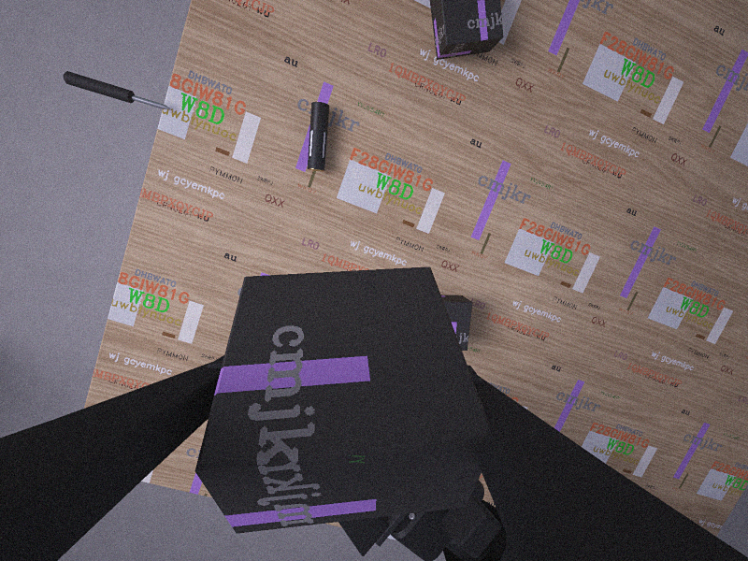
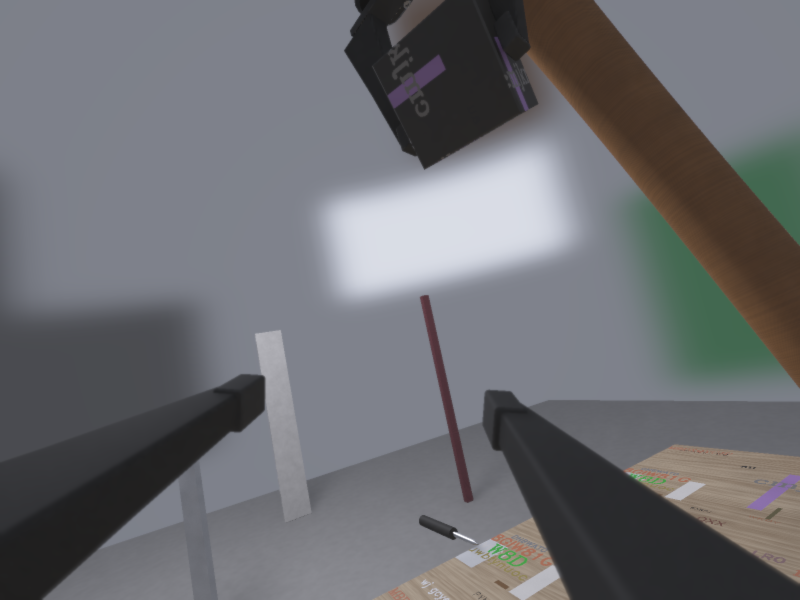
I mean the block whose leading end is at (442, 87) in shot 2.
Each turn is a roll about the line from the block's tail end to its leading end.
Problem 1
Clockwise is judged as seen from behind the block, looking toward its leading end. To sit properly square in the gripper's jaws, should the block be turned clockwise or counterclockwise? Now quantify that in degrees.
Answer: 10° clockwise

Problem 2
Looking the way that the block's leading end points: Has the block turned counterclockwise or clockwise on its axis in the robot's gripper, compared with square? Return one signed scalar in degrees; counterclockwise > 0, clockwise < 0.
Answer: 10
